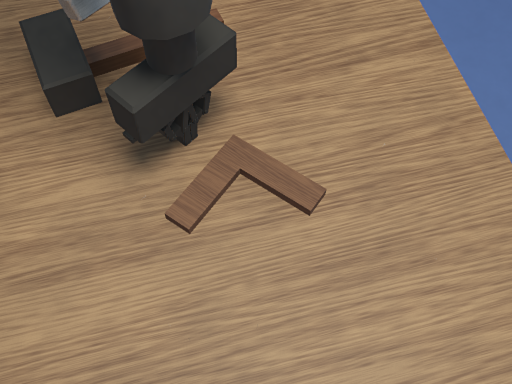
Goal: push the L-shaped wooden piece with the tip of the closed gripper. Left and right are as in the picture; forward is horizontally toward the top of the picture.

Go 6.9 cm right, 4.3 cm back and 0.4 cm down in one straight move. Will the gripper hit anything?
Yes
